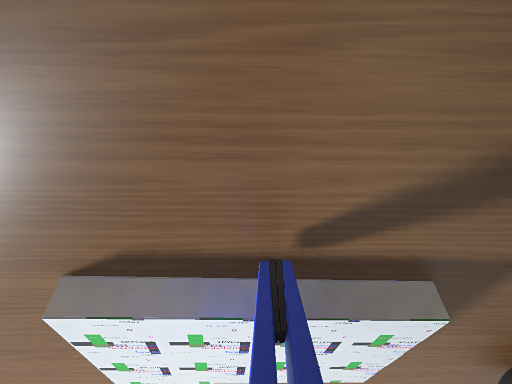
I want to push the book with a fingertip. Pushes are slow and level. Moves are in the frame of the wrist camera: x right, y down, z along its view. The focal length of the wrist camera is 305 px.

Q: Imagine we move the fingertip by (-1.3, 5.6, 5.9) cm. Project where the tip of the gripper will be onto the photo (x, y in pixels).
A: (247, 332)

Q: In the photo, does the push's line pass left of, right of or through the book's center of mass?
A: Through it

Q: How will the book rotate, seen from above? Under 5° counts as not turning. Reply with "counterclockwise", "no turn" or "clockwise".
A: no turn

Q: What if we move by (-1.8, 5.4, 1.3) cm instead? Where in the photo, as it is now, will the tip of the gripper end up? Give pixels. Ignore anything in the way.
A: (236, 373)

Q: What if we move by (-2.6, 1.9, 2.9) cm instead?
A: (222, 289)

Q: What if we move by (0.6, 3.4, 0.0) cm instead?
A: (288, 344)
